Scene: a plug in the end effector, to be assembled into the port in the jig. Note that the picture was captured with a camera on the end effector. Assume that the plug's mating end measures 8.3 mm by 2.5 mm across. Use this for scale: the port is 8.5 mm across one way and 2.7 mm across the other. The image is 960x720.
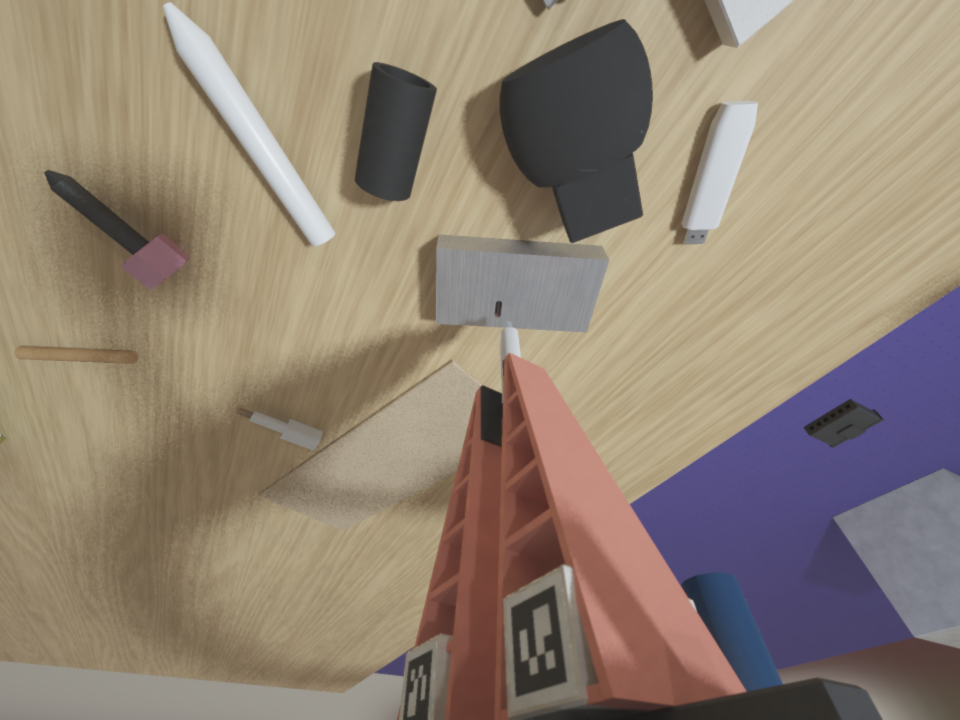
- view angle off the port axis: 35°
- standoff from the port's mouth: 12.4 mm
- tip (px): [507, 329]
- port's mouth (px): [498, 309]
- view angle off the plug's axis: 37°
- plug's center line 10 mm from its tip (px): [508, 345]

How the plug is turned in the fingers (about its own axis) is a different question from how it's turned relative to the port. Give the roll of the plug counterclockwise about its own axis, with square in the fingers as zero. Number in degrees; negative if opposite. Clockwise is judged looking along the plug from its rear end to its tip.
+29
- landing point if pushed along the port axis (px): [505, 311]

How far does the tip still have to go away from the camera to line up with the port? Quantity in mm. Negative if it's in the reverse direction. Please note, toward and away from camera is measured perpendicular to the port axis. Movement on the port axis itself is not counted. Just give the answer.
-1.3

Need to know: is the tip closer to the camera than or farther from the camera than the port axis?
farther

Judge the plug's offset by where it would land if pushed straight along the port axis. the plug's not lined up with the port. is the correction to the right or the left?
to the left

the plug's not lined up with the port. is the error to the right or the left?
to the right
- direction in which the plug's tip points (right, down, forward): [0.00, -0.67, 0.74]
